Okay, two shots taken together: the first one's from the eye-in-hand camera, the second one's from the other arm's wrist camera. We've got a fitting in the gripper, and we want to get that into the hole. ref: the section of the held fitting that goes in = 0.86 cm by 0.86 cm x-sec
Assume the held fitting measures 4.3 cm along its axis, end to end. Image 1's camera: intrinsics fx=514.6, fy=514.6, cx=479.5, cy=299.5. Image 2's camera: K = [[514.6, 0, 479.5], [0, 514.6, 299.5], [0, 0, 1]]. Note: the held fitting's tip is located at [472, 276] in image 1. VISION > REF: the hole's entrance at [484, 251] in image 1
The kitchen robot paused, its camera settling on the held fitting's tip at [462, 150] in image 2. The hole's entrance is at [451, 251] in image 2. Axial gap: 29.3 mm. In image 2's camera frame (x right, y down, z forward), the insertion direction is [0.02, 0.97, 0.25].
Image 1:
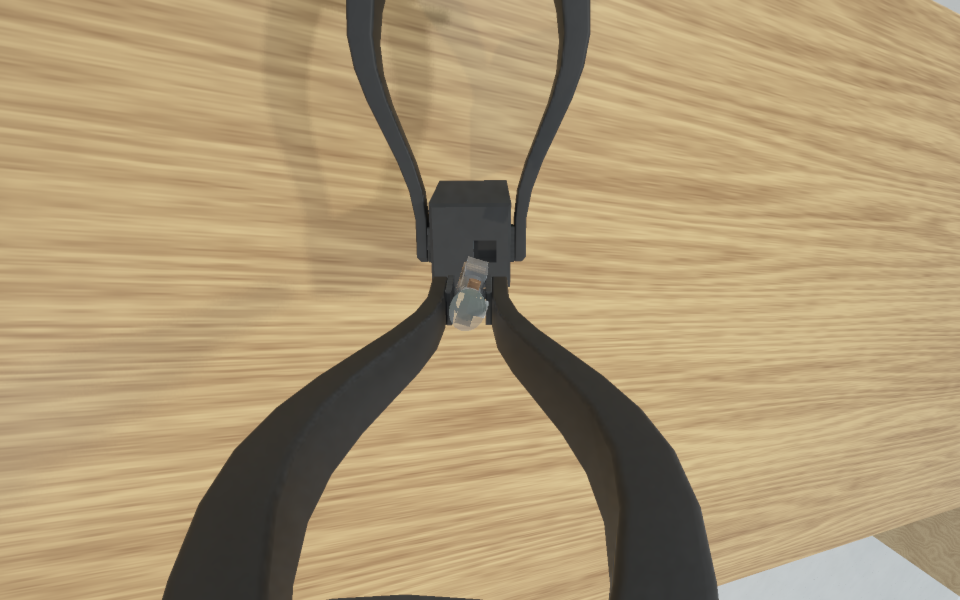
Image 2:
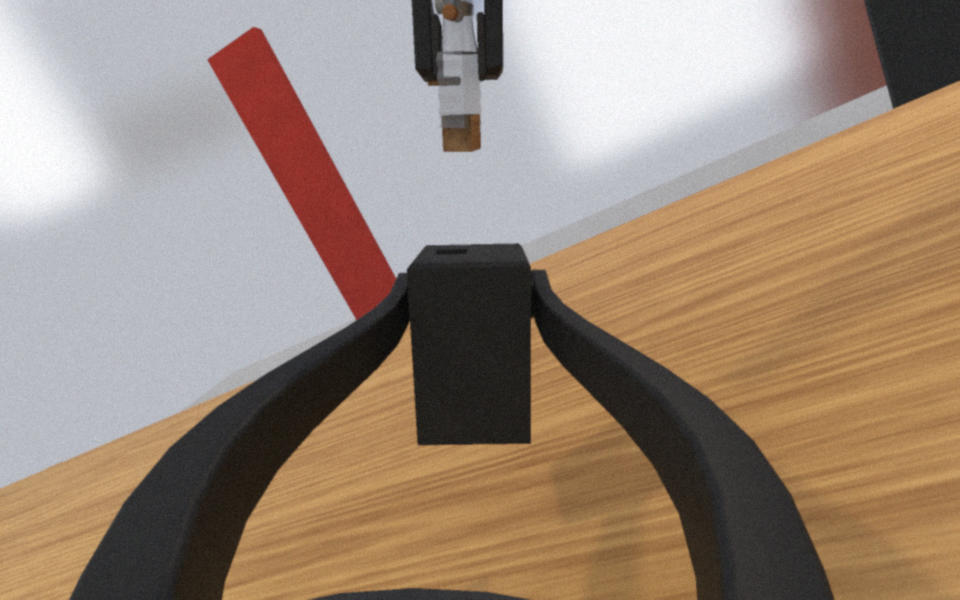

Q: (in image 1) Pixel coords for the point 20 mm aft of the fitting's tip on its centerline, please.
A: [470, 289]
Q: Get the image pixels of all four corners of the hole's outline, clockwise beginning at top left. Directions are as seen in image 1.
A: [473, 240], [496, 240], [496, 262], [473, 262]
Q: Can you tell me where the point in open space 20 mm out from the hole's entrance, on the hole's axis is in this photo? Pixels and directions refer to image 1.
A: [484, 267]
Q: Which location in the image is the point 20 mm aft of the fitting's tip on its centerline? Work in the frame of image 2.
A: [459, 74]
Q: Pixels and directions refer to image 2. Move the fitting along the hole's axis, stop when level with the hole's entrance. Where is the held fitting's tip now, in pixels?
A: [465, 251]
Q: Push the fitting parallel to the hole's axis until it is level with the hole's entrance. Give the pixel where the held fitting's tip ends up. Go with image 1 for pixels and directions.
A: [474, 251]
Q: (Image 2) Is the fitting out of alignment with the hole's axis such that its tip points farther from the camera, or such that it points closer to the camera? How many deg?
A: 8° farther
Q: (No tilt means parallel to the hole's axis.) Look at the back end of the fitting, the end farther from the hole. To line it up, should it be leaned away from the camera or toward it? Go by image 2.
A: Away
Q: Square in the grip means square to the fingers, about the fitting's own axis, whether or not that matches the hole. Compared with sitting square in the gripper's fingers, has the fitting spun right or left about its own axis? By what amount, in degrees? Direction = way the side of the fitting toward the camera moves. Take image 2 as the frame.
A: 17° left
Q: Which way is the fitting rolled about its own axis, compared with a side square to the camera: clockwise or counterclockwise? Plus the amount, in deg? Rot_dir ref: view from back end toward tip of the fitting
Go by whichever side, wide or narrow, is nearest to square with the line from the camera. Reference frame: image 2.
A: 20° clockwise
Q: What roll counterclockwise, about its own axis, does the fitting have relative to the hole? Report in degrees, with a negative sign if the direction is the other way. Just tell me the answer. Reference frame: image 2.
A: -17
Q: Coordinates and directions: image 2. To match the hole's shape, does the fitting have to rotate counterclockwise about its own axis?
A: Yes
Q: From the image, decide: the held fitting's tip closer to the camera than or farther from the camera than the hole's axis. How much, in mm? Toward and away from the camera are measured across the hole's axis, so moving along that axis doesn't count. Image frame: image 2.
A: 0.3 mm closer
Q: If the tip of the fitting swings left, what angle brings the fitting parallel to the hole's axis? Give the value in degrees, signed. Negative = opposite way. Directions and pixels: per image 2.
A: 0
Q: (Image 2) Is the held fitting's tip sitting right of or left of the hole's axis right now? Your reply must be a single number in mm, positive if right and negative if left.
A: 4.3
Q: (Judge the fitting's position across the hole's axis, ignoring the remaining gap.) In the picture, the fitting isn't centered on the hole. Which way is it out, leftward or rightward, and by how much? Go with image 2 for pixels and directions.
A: Rightward, 4.3 mm
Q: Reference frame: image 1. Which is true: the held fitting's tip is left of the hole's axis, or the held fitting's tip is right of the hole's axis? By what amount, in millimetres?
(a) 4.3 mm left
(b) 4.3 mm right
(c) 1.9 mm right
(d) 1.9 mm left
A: a
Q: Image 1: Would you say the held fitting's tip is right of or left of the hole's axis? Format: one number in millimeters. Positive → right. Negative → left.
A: -4.3
